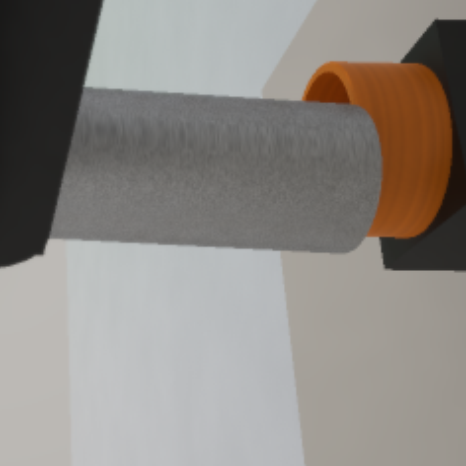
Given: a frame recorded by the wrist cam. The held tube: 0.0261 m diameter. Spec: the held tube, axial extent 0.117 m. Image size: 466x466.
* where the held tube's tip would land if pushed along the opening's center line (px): (351, 179)
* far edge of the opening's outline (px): (296, 149)
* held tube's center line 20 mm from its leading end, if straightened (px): (231, 177)
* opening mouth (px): (323, 149)
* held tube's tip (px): (345, 179)
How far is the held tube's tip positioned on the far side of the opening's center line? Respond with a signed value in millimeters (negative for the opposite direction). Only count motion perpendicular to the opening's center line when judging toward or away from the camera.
-13.6
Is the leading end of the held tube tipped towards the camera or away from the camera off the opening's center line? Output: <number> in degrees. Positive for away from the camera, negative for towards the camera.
3
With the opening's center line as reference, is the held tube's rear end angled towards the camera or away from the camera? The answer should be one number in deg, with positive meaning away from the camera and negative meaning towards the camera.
-3
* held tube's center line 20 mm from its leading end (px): (233, 172)
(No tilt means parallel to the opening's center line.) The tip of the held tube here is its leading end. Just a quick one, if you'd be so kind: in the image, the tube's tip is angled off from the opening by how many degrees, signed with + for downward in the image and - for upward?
+2°
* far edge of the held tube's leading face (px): (314, 177)
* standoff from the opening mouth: 1.0 mm
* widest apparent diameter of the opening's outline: 154 px
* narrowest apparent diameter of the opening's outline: 58 px
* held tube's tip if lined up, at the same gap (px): (317, 149)
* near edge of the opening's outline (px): (354, 148)
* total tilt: 4°
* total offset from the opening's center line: 14.6 mm
